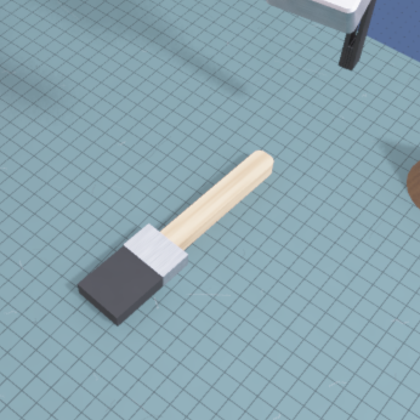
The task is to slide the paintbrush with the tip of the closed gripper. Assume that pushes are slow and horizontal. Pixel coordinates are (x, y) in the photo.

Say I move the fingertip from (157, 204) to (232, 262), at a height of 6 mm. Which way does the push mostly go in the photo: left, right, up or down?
right

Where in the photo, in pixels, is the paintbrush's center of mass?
(172, 240)

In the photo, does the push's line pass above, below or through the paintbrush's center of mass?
Above it

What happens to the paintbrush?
It slides, and turns clockwise by about 40° (seen from above).
